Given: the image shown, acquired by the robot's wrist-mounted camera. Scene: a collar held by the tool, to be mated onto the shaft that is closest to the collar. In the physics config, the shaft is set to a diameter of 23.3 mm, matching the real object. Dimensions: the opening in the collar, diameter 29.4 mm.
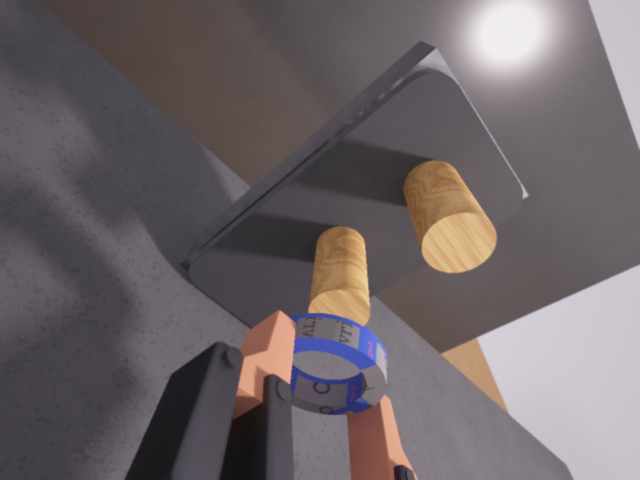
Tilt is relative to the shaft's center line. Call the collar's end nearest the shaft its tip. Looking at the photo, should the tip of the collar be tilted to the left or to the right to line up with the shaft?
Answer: To the left.

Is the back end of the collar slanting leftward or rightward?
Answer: It slants leftward.

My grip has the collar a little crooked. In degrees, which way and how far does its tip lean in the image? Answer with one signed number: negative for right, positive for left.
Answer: -5.6°

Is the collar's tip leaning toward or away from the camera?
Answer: It's leaning toward the camera.

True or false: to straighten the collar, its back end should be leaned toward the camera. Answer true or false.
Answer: true

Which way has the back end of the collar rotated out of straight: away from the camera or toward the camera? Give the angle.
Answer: Away from the camera, 1.9°

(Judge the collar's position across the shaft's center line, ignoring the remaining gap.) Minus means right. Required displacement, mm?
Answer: -4.2 mm

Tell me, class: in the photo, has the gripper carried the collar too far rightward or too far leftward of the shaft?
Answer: It has carried it too far leftward.

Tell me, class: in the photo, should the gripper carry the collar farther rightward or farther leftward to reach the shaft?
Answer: It should carry it farther rightward.

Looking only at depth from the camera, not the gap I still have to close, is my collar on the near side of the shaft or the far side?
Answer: It's on the far side.

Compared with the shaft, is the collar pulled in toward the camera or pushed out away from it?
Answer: Pushed out
